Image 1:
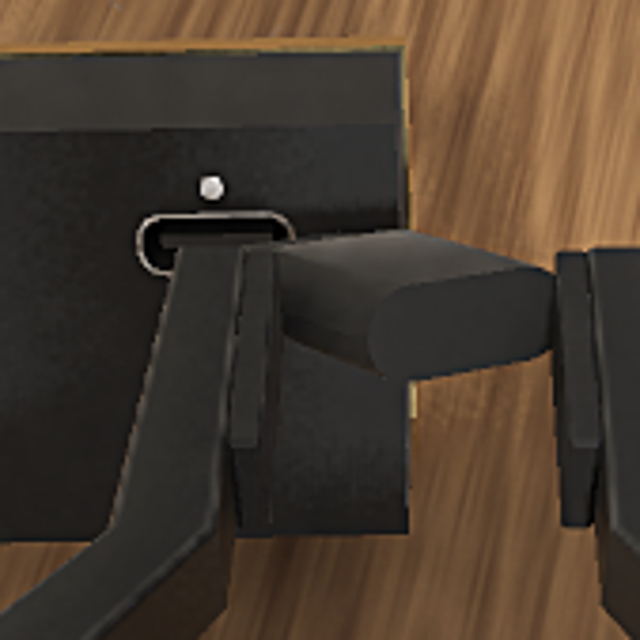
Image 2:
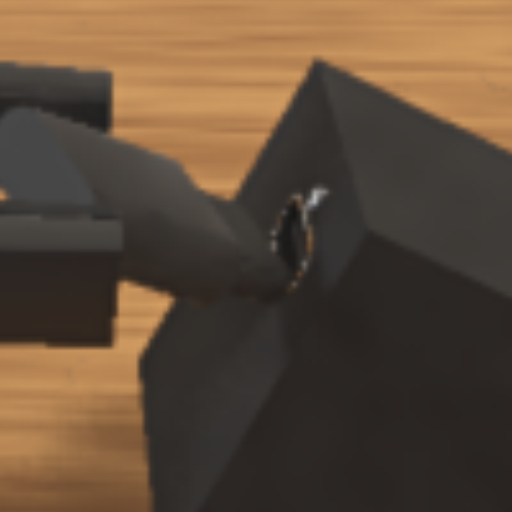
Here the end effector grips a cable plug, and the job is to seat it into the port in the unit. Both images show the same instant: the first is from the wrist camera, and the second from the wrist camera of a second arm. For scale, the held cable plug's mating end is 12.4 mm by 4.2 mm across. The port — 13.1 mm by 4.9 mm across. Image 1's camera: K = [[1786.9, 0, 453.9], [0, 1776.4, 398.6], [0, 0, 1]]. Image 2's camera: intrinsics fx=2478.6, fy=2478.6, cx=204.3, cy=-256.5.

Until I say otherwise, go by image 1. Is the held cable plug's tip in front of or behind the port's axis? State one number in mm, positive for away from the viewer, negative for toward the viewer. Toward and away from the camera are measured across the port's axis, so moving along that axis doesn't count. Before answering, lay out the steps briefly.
Image 1: tip at x=289, y=262, port at x=216, y=244
Image 2: tip at x=252, y=253, port at x=292, y=242
Let g be the gap along the axis, d the offset away from image 1's camera, and s the offset to the right in image 1
s ≈ 6.5 mm
In image 1 it looks -0.5 mm out along the axis: 0.34 g + 0.94 d - 0.06 s = -0.5
In image 2 it looks 3.0 mm out along the axis: 0.95 g + 0.19 d - 0.24 s = 3.0
Solving: g = 5.2 mm, d = -2.0 mm
Answer: -2.0
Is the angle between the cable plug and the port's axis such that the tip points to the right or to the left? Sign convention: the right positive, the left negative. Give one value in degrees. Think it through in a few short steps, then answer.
Tip at x=289, y=262
20 mm back along its center line: x=405, y=301
If it were straight, that would be at x=270, y=350
The difference has a component of 117.5 px to the right
At about 13.18 px/mm, that's 117.5 / 13.18 = 8.9 mm
Its rear end leans asin(8.9 / 20) = 26° that way, so its tip points to the left
Answer: -26
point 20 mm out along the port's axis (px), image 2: x=112, y=157
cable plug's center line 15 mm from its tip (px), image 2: x=149, y=218
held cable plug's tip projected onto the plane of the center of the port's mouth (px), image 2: x=300, y=275
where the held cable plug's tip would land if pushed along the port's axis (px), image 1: x=293, y=242
